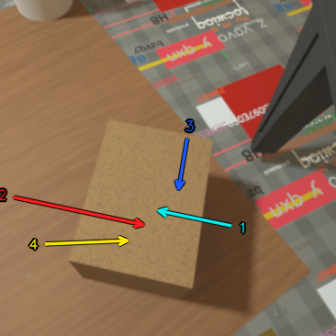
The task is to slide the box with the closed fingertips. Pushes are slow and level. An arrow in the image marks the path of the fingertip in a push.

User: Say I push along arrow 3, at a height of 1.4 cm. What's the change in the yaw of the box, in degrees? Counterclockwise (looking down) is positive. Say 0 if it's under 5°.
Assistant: -8
